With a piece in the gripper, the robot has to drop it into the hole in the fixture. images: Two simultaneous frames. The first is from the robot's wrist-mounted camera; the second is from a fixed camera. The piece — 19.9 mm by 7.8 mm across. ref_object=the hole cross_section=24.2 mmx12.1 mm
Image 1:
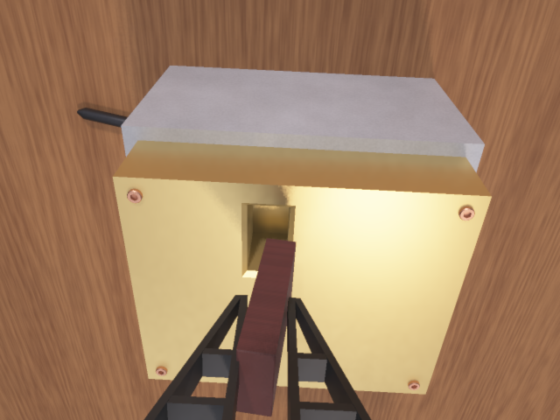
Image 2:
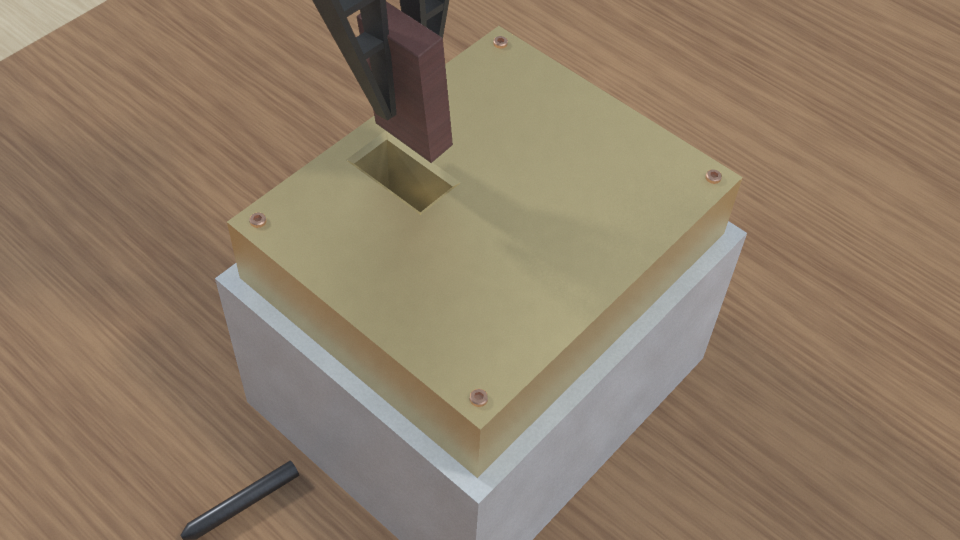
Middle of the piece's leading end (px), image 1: (279, 268)
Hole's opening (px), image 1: (267, 243)
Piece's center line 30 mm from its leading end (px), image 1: (261, 355)
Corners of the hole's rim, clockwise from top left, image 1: (246, 207), (290, 209), (286, 275), (246, 273)
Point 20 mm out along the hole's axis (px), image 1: (262, 290)
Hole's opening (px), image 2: (403, 171)
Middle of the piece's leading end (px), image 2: (414, 134)
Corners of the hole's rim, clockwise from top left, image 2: (353, 159), (386, 135), (452, 182), (420, 208)
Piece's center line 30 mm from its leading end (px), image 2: (402, 51)
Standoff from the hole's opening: 0.0108 m
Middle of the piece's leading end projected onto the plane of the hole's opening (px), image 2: (414, 163)
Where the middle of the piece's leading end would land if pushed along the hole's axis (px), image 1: (281, 244)
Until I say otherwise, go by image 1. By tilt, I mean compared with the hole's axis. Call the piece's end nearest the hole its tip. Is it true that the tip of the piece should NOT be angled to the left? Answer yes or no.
no
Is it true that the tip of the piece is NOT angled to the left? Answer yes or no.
yes
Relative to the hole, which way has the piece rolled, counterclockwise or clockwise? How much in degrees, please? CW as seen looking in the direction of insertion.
Clockwise, 1°
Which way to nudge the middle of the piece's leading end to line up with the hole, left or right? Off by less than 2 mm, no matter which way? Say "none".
Left
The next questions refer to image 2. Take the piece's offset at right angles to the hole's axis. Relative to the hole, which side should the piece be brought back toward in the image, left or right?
Left
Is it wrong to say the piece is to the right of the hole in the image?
No
